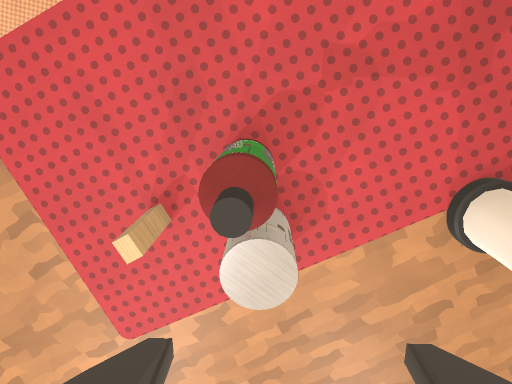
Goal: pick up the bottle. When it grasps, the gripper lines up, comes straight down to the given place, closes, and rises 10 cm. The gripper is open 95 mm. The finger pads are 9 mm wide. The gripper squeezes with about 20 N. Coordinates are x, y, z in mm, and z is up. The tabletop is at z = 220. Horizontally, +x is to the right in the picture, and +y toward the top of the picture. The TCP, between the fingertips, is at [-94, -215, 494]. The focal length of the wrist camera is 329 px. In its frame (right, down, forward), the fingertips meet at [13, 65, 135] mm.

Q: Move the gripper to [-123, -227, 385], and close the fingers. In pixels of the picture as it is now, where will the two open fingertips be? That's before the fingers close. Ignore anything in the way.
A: [175, 256] and [303, 258]

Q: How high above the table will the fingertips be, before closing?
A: 165 mm

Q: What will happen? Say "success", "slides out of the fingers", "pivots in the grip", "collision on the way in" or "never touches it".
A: never touches it

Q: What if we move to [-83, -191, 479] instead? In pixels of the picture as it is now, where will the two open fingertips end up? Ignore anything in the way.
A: [203, 279] and [423, 283]

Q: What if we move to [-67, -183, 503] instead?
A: [234, 292] and [502, 297]
